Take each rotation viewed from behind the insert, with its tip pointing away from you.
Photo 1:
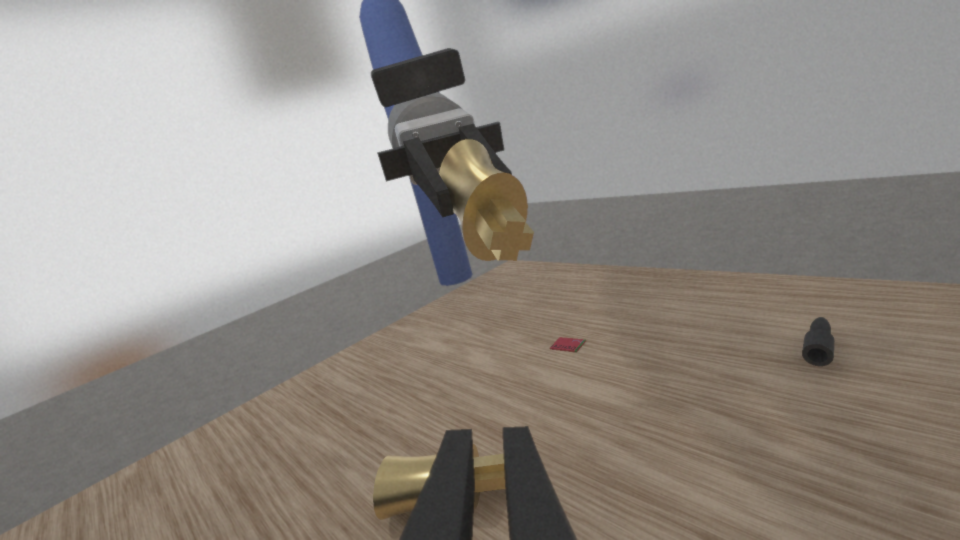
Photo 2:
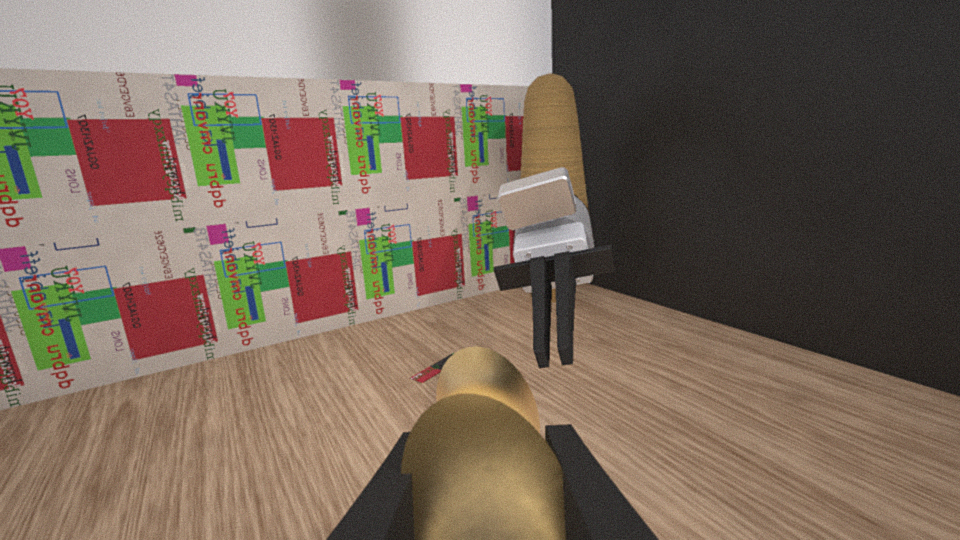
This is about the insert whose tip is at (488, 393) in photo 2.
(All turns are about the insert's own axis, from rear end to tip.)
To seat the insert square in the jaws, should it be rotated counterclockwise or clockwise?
clockwise

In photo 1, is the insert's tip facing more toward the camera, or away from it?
toward
